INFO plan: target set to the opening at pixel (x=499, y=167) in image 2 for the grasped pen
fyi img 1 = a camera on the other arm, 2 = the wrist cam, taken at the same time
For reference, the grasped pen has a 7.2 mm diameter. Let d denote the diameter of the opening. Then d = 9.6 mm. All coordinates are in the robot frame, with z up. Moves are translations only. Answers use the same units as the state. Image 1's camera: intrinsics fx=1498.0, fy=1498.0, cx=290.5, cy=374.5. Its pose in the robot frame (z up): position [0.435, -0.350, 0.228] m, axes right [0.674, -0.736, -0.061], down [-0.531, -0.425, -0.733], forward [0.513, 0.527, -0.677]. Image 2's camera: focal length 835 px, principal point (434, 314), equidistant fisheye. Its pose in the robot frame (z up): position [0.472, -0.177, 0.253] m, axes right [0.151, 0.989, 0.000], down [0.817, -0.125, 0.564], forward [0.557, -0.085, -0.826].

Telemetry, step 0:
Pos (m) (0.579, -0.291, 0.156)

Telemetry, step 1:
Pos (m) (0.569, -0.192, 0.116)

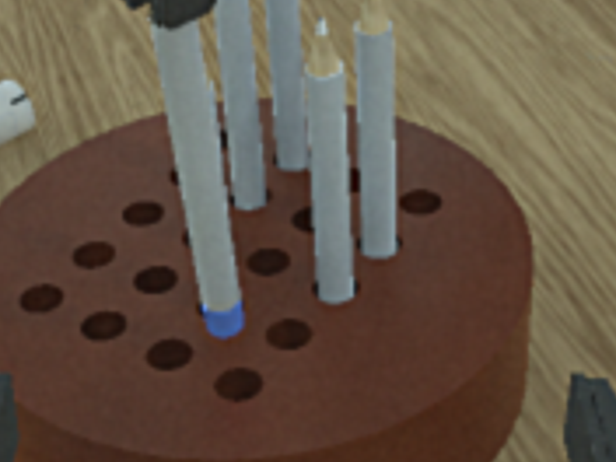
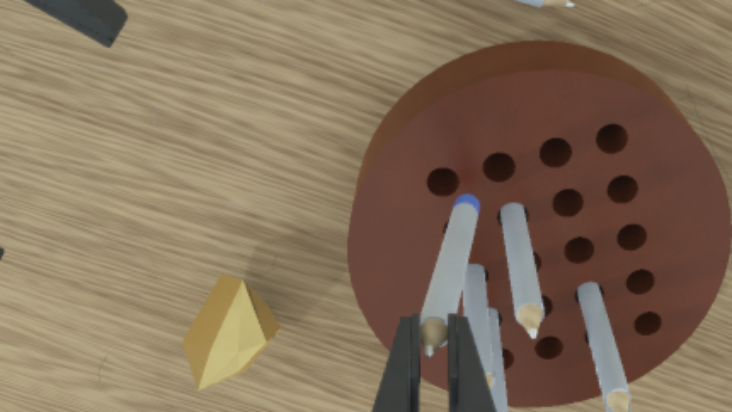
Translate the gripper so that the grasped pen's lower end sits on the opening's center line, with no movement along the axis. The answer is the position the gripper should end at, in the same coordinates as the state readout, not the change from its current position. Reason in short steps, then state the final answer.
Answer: Now at (0.569, -0.192, 0.116)
Move by (-0.006, 0.010, 0.000)
x: 0.569 - 0.006 = 0.563
y: -0.192 + 0.010 = -0.182
z: 0.116 + 0.000 = 0.116
=> (0.563, -0.182, 0.116)

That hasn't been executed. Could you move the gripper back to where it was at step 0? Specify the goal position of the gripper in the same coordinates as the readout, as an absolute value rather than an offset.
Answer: (0.579, -0.291, 0.156)
